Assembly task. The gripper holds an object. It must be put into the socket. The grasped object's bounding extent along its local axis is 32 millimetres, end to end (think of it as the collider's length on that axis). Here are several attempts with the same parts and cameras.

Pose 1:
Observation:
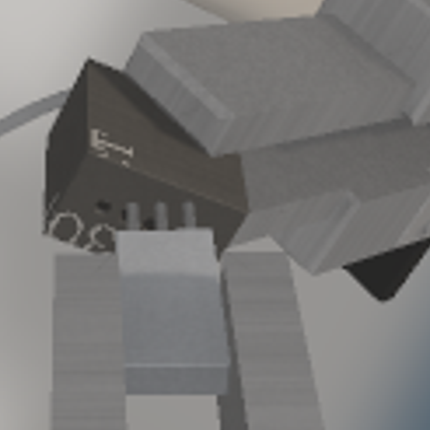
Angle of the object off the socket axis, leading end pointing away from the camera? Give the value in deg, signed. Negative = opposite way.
0

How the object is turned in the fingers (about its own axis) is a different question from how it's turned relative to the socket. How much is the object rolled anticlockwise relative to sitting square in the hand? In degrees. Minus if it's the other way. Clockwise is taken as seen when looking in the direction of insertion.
0

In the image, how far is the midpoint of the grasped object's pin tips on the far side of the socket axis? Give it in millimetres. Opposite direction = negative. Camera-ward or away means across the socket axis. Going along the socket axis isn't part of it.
-6.3

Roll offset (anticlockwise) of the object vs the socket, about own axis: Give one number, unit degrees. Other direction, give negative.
25

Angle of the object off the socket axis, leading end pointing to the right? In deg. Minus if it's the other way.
0
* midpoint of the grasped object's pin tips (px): [160, 206]
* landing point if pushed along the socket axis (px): [157, 175]

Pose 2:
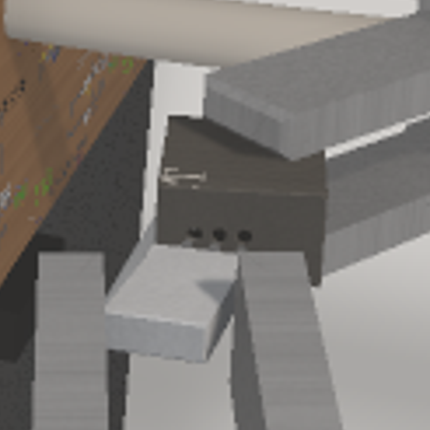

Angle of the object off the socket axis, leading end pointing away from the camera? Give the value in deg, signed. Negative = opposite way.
11

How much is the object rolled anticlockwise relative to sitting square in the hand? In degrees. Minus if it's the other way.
-3

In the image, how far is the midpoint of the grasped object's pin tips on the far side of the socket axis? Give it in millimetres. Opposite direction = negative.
-7.1

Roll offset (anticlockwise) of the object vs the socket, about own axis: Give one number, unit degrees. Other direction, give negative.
0

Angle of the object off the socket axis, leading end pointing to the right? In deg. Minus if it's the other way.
10
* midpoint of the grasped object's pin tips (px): [214, 247]
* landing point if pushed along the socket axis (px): [219, 190]

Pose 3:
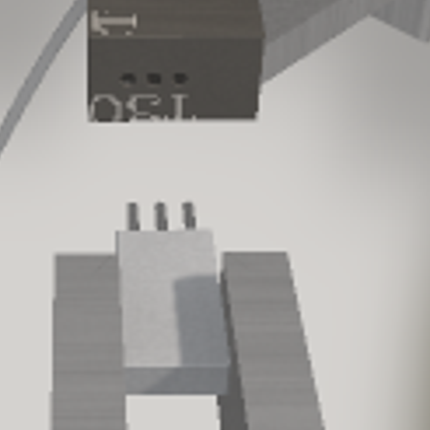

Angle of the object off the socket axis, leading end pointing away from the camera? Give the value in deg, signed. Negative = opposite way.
7

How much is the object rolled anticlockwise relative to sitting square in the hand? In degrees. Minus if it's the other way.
0

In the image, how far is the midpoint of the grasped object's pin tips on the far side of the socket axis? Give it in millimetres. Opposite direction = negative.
3.7

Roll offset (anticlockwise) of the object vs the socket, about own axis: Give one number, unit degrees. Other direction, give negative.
0

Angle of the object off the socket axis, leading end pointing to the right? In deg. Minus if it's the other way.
-1
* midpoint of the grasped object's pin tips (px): [160, 206]
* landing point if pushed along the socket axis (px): [152, 101]

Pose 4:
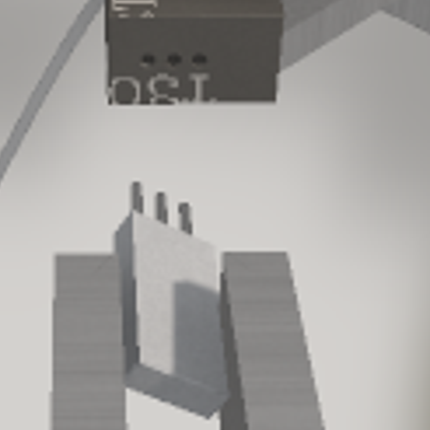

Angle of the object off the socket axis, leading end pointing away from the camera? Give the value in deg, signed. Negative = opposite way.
0

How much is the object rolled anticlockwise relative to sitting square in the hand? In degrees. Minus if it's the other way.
-30

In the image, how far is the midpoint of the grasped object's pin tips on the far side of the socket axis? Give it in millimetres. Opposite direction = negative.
3.9

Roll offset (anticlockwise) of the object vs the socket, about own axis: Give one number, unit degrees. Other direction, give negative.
-30

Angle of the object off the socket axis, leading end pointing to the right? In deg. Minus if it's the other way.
0
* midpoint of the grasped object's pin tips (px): [160, 196]
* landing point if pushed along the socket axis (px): [152, 86]

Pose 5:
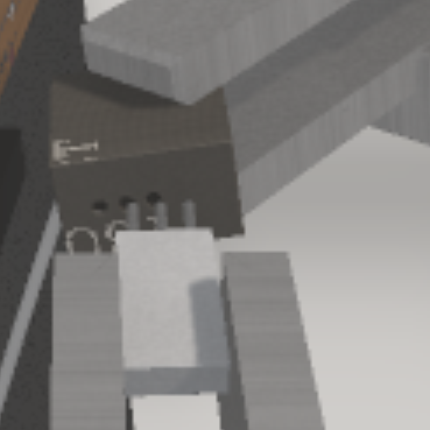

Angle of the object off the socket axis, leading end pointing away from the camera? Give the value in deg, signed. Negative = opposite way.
-2

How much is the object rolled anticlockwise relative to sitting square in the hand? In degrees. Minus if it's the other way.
2

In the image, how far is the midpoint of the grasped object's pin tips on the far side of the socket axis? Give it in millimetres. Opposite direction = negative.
-1.8

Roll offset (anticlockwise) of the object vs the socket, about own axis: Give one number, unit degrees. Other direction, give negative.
-7

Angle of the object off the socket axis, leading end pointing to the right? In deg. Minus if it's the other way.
0
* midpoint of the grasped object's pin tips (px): [160, 206]
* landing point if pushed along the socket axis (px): [158, 190]

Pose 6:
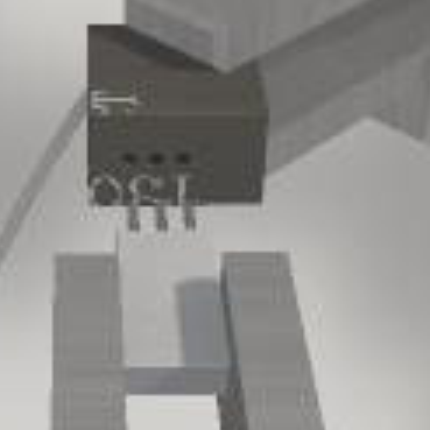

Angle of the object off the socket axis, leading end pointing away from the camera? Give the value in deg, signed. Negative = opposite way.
0

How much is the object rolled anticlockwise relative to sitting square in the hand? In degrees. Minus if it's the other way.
0

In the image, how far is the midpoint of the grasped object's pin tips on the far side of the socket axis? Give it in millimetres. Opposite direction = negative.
0.0

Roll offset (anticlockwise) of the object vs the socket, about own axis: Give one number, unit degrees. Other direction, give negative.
0

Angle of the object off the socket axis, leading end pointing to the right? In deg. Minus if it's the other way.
0
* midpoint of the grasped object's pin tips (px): [160, 206]
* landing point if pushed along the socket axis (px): [156, 160]

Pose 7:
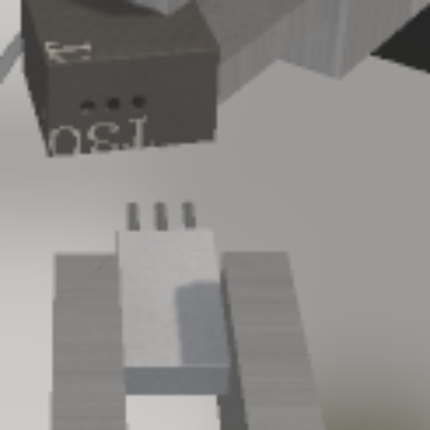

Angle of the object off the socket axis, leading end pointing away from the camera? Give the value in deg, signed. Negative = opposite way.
3

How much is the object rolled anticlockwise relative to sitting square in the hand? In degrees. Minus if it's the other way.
0

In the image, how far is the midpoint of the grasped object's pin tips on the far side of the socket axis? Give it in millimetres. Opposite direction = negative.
5.1

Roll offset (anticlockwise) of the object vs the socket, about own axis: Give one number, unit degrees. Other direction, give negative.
0

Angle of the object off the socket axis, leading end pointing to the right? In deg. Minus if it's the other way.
9
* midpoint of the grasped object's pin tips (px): [160, 206]
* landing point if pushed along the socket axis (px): [131, 132]

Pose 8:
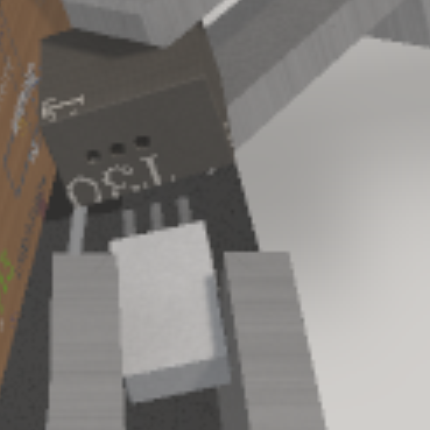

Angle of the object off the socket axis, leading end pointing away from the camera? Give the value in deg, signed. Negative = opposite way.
1

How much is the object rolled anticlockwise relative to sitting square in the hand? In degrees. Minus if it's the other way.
14

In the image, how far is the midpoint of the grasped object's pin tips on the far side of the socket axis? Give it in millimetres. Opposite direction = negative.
-0.9

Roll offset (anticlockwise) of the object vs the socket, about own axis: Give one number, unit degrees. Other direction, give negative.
-5

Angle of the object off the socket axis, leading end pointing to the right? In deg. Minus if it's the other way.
-2
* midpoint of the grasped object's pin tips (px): [155, 207]
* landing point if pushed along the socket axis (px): [149, 142]
